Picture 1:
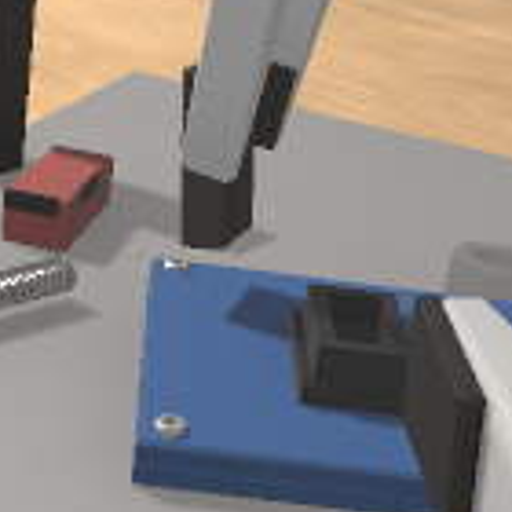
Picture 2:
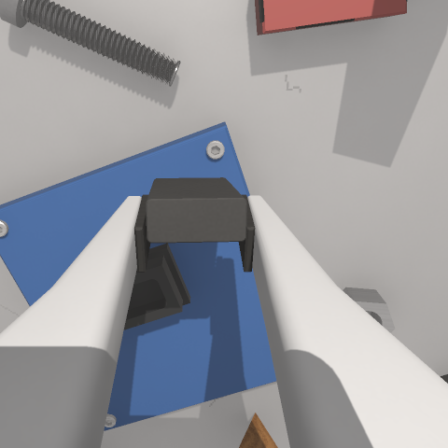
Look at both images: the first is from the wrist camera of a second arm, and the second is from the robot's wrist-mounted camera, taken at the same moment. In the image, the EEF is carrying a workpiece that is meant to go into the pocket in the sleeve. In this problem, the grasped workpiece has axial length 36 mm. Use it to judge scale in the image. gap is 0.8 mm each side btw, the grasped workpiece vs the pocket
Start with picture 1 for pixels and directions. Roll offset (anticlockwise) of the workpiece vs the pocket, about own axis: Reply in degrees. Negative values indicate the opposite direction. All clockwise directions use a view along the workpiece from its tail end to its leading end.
-20.0

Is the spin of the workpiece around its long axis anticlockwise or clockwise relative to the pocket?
clockwise

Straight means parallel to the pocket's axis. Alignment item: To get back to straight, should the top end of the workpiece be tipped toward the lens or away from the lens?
The top end should be tipped 4.3° toward the lens.

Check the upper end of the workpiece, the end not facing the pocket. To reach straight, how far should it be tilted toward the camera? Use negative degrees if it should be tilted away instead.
4.3°

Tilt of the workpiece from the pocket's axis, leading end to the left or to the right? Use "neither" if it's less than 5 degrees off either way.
right

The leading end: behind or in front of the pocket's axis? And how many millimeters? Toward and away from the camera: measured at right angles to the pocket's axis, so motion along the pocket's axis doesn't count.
27.2 mm behind

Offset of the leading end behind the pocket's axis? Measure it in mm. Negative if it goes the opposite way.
+27.2
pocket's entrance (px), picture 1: (359, 318)
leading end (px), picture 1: (216, 236)
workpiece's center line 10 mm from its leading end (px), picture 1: (218, 188)
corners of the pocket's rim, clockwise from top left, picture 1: (326, 291), (381, 298), (394, 347), (335, 339)
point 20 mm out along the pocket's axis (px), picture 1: (380, 219)
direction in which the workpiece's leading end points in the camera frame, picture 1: [-0.01, 0.92, 0.39]
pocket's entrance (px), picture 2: (129, 302)
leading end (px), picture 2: (190, 194)
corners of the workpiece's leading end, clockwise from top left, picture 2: (153, 178), (227, 177), (227, 209), (154, 211)
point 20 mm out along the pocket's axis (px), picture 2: (119, 340)
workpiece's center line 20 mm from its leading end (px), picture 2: (193, 207)
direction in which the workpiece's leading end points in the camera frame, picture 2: [-0.05, -0.24, 0.97]
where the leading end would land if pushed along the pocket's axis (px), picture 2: (190, 193)
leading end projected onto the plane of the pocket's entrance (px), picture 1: (216, 241)

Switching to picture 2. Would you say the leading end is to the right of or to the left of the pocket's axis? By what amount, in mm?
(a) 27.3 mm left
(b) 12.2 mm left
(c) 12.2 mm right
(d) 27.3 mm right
c

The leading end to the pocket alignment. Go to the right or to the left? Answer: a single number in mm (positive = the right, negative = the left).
-12.2

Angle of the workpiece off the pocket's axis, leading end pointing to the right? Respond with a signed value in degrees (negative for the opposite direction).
-0.9
